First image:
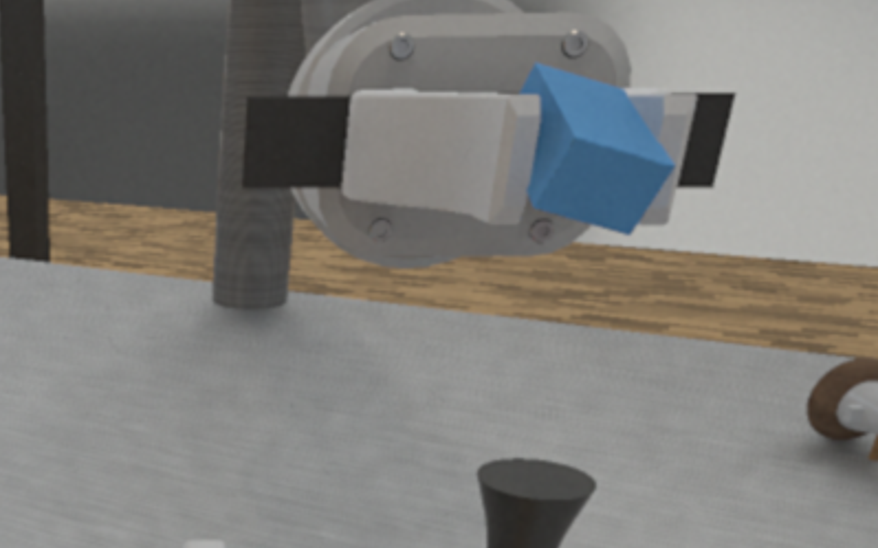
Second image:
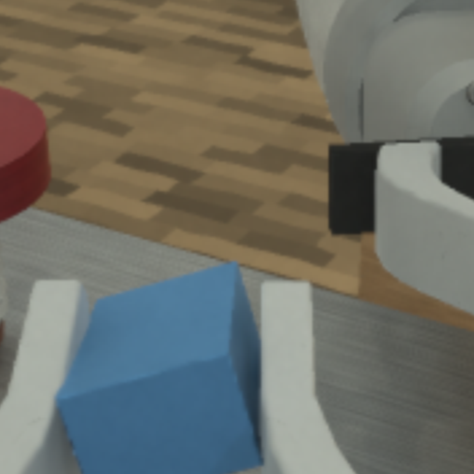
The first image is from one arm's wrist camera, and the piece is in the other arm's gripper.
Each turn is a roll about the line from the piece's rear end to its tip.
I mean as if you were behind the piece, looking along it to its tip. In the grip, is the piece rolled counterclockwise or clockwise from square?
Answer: counterclockwise
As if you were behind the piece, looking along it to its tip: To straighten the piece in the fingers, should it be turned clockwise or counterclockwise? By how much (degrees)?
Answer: 16° clockwise
